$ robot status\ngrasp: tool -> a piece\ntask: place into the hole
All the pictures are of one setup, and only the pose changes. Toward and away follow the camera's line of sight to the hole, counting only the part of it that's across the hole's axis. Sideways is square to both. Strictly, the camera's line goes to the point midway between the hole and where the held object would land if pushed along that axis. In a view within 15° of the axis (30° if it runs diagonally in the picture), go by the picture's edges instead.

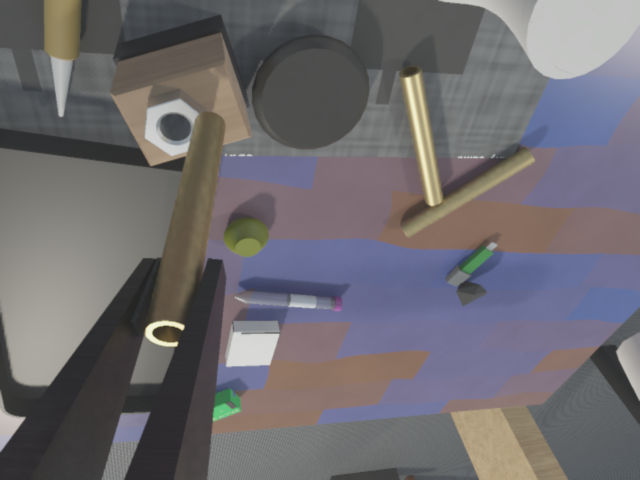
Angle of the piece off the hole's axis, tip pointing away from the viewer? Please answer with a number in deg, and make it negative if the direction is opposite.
-5
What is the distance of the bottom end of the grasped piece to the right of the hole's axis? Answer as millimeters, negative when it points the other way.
13.9
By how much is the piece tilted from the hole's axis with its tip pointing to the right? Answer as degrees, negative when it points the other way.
8
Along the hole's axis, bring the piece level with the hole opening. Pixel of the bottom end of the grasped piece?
[209, 119]
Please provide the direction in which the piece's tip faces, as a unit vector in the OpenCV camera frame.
[-0.05, -0.72, 0.69]
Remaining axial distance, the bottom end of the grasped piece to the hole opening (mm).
4.5 mm

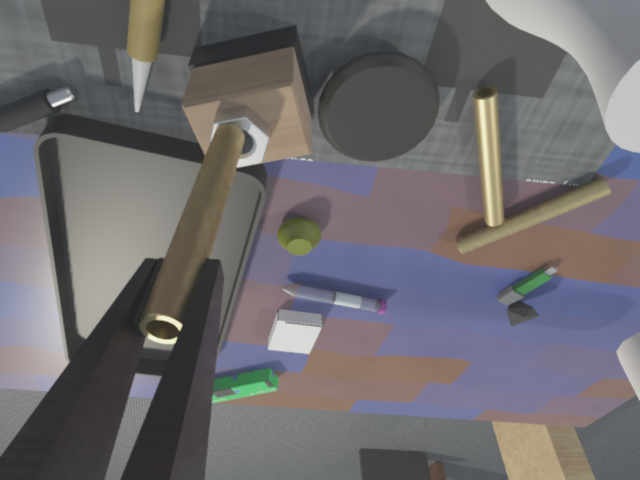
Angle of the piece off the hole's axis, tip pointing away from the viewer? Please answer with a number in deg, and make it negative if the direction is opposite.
3
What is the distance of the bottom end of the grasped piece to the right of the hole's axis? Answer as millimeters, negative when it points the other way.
-4.1
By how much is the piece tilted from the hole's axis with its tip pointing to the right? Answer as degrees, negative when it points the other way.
5
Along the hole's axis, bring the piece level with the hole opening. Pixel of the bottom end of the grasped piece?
[229, 135]
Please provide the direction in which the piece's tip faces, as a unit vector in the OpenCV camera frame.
[0.03, -0.67, 0.74]
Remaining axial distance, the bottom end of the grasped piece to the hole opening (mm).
1.2 mm

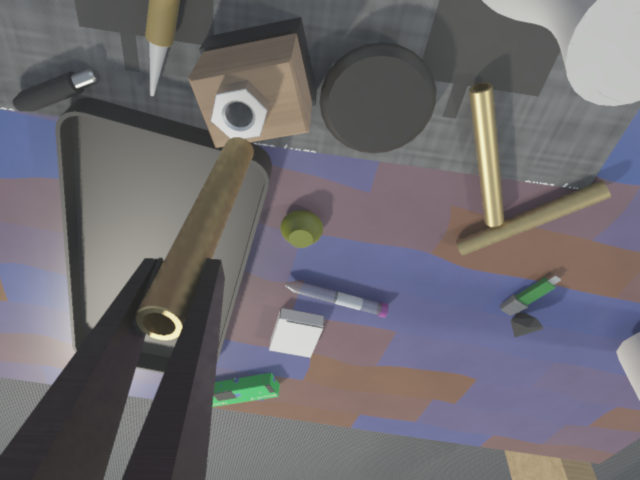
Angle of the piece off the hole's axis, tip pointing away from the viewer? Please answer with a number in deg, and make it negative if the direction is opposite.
3
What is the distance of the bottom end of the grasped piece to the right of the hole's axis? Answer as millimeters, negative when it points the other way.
4.7
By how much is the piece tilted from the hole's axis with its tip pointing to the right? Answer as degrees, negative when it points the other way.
4
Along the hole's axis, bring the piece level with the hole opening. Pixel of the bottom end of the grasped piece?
[246, 125]
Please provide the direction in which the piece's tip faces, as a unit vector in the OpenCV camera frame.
[0.07, -0.60, 0.80]
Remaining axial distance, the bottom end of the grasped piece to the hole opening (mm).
22.6 mm

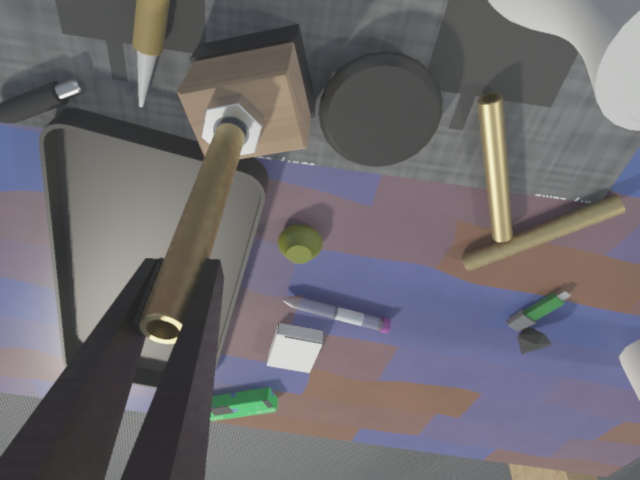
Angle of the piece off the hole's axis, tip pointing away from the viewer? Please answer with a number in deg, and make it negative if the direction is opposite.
0
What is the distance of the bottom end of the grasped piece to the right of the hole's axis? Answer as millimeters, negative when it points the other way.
0.0
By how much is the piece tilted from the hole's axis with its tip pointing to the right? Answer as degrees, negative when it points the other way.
0
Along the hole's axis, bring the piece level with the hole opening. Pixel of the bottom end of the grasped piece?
[231, 132]
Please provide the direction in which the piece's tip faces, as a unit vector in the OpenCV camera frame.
[0.03, -0.67, 0.74]
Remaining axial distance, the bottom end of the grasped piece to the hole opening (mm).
3.9 mm

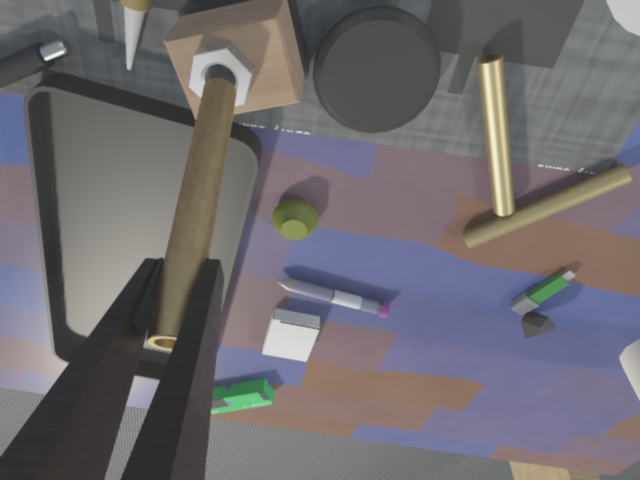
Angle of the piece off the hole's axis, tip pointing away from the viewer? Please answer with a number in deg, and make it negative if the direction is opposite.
-16
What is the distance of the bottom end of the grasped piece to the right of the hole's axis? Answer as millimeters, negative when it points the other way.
1.9
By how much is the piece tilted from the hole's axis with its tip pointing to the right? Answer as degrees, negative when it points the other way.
-9
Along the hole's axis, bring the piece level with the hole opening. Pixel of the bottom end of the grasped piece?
[226, 78]
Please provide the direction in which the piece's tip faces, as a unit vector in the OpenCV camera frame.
[0.03, -0.85, 0.52]
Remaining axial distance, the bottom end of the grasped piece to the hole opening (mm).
13.1 mm

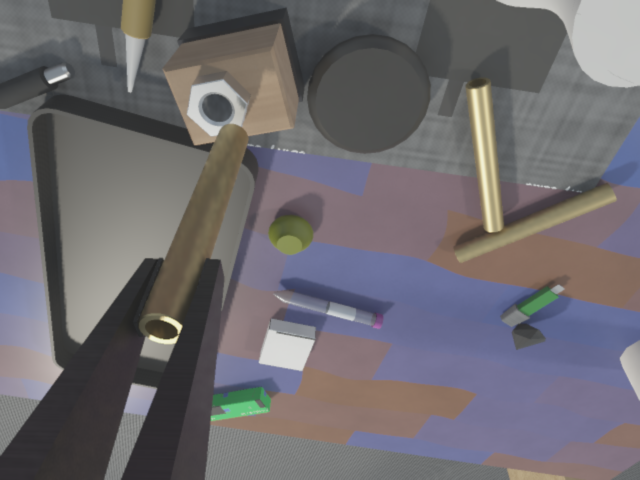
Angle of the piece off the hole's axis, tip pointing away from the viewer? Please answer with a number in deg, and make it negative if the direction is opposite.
-2
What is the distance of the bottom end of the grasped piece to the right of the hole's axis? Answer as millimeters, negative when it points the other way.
10.5
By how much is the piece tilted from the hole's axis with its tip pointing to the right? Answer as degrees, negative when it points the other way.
0
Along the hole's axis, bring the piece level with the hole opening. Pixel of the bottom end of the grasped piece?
[237, 126]
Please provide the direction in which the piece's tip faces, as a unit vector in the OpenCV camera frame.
[0.05, -0.67, 0.74]
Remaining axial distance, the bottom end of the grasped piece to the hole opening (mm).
9.5 mm
